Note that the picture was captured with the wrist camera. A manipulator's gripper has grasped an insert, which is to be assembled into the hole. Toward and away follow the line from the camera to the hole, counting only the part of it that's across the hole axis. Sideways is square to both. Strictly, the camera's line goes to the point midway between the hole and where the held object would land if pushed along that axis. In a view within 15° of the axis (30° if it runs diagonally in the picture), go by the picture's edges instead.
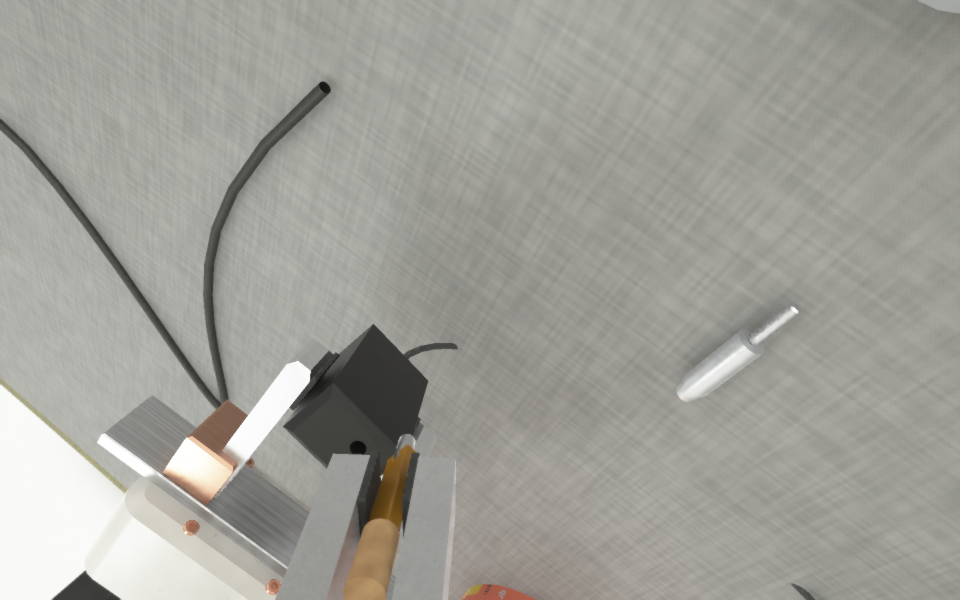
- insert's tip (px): (407, 440)
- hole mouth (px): (358, 448)
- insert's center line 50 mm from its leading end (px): (366, 588)
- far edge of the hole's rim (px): (355, 455)
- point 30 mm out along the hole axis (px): (326, 517)
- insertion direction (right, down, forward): [0.03, -0.27, 0.96]
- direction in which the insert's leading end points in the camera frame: [0.02, -0.28, 0.96]
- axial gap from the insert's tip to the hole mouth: 8.8 mm
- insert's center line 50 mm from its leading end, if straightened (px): (362, 585)
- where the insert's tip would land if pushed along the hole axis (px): (412, 423)

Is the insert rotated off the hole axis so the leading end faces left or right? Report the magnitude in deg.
left, 1°

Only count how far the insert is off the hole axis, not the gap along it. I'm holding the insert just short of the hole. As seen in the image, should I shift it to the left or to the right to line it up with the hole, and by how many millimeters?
To the left, 11.2 mm

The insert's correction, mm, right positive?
-11.2 mm

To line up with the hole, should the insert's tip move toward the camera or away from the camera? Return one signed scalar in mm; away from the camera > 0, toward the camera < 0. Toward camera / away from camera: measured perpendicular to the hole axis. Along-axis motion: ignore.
12.6

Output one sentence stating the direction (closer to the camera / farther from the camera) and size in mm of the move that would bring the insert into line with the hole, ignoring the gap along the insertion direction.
Move it 12.6 mm farther from the camera.
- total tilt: 1°
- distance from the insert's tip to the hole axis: 16.8 mm
